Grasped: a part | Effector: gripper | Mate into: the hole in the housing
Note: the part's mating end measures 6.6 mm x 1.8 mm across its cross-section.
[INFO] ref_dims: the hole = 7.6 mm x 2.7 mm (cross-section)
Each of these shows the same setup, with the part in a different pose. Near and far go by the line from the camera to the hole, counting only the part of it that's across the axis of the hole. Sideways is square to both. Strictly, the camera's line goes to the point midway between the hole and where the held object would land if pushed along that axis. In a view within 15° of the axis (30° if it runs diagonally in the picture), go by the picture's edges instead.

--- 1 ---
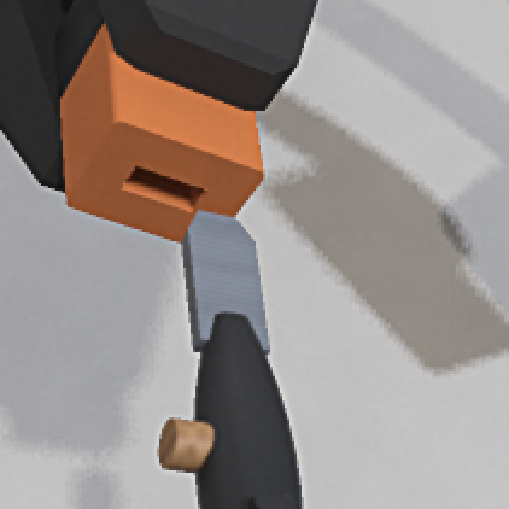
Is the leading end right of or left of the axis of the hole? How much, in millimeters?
right, 4.4 mm

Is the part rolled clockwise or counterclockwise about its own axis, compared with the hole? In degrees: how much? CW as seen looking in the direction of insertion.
counterclockwise, 8 degrees
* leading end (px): (215, 217)

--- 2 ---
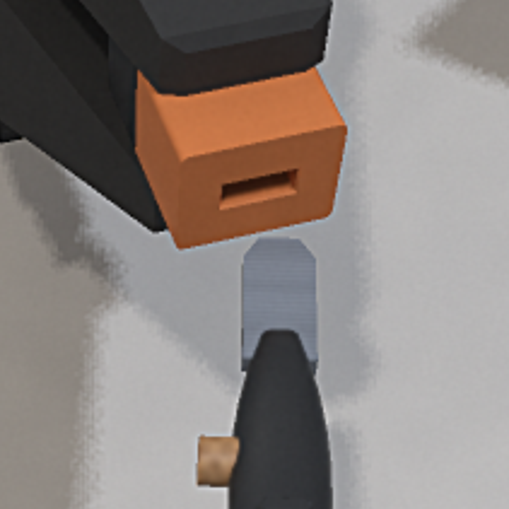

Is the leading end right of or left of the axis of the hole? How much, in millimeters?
left, 0.5 mm

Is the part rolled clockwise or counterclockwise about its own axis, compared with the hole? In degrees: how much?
0 degrees
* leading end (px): (278, 241)

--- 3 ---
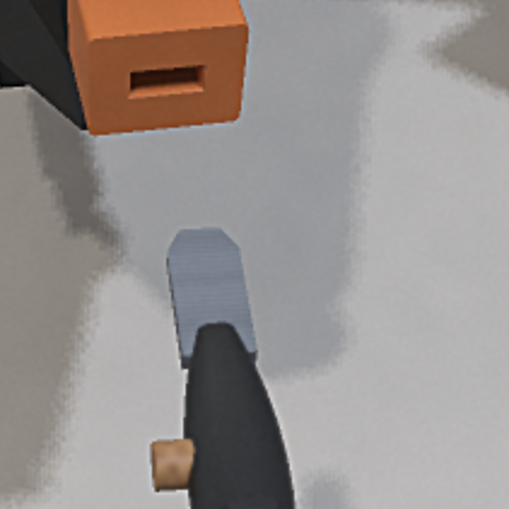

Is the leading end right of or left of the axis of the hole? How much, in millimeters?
left, 1.0 mm

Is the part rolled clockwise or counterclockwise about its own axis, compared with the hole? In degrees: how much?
counterclockwise, 1 degree
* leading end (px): (198, 232)

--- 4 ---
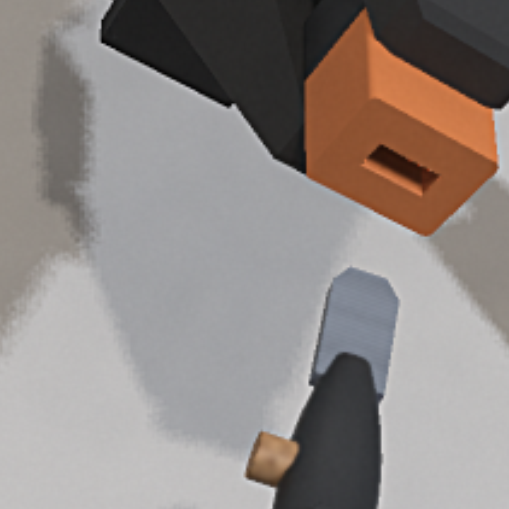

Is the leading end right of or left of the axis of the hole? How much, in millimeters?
left, 3.9 mm

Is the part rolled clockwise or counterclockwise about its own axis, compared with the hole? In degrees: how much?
counterclockwise, 16 degrees
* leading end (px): (366, 276)
